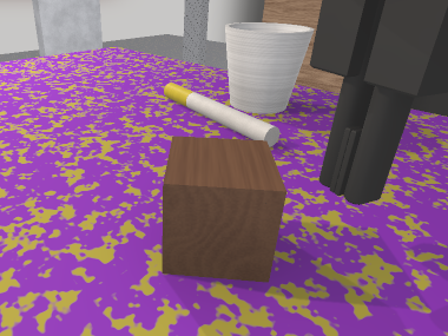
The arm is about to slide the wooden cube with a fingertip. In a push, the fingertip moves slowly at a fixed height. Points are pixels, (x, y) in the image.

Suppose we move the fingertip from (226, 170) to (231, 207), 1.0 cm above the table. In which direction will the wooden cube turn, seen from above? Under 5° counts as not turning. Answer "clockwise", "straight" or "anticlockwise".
clockwise

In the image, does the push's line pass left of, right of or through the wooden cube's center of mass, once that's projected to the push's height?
Right of it

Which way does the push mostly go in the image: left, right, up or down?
down
